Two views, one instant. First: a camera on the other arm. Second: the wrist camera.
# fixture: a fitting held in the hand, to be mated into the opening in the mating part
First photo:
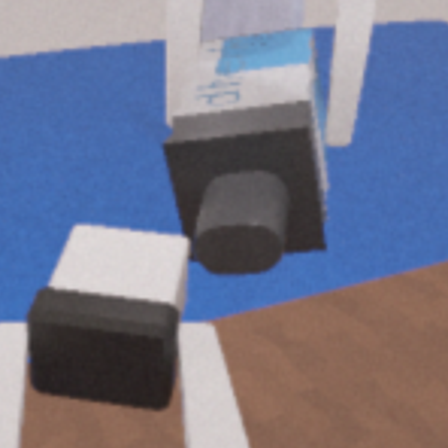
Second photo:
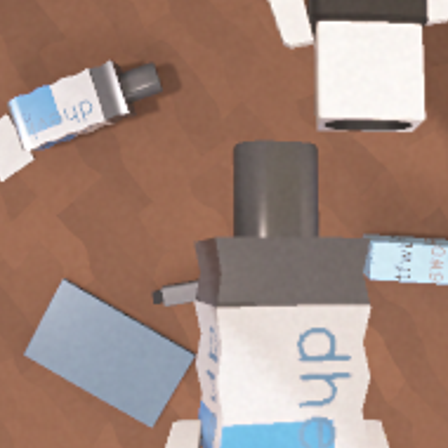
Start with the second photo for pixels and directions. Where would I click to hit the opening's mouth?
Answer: (368, 125)

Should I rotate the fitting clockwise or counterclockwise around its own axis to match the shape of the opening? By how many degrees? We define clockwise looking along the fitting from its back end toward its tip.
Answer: counterclockwise, 14 degrees

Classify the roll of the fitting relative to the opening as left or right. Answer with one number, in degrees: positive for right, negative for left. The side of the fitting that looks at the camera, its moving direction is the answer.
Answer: 14

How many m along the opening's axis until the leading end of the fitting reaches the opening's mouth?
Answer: 0.0051 m

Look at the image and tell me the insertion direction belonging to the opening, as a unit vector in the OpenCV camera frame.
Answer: [-0.01, -0.99, -0.15]

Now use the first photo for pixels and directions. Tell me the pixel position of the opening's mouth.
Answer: (130, 265)

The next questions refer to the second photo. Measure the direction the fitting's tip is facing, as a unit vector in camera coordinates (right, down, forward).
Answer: [-0.01, -0.99, -0.15]

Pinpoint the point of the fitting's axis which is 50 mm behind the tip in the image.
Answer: (277, 381)

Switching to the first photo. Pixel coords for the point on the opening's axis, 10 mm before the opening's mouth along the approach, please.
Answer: (140, 237)

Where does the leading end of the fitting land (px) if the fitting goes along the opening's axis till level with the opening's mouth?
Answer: (235, 265)

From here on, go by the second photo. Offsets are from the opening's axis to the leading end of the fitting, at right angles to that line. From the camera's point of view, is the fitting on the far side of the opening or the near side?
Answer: The near side

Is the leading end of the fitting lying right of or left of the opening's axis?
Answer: left

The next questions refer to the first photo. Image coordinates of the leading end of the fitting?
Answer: (237, 250)

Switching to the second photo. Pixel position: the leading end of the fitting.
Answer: (275, 145)

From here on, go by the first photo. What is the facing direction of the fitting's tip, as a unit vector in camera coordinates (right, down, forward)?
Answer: [-0.21, 0.55, -0.81]

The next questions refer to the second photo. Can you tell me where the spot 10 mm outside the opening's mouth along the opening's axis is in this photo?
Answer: (369, 170)

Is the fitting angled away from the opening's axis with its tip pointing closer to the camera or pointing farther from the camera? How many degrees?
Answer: 0 degrees

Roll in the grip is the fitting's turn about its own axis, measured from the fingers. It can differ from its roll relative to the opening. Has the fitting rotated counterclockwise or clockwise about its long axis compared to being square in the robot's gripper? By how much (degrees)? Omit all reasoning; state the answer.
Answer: clockwise, 14 degrees

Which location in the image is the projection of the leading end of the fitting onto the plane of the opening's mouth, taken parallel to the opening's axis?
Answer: (275, 122)
